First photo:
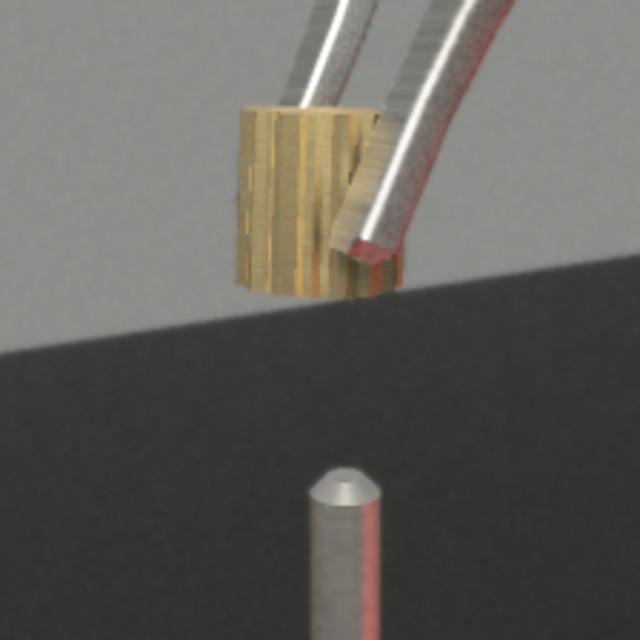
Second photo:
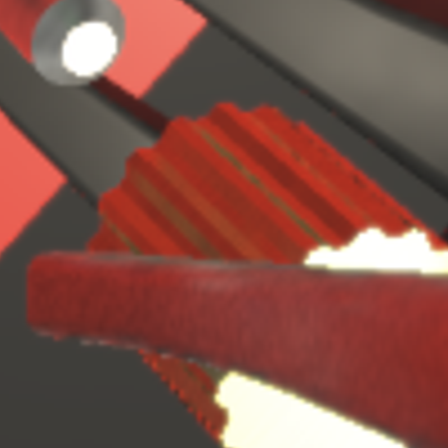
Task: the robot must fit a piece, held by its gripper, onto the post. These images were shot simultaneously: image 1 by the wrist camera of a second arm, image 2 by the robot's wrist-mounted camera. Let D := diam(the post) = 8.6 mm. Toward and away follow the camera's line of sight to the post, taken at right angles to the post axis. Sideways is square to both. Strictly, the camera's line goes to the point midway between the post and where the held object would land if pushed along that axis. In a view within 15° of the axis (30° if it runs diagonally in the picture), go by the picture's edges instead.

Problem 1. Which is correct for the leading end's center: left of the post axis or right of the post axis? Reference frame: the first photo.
left
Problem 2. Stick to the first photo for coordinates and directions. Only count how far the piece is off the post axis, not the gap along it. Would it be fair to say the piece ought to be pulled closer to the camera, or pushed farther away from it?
pushed
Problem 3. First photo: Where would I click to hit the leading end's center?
(318, 281)
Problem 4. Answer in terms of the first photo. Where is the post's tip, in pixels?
(345, 475)
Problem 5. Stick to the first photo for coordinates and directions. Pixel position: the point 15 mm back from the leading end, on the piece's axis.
(322, 158)
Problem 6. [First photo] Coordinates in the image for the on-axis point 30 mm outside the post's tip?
(345, 227)
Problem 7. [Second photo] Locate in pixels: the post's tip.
(89, 48)
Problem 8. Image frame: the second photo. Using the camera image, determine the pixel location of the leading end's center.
(212, 228)
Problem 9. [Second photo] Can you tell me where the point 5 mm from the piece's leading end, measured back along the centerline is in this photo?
(244, 258)
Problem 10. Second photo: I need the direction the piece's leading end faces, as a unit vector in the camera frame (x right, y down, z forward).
[-0.47, -0.43, 0.77]
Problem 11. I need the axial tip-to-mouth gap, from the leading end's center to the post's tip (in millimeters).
23.8
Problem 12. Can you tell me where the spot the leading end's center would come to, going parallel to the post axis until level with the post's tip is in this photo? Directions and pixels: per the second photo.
(83, 92)
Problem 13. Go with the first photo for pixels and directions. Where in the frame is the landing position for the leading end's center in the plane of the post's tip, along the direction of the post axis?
(318, 482)
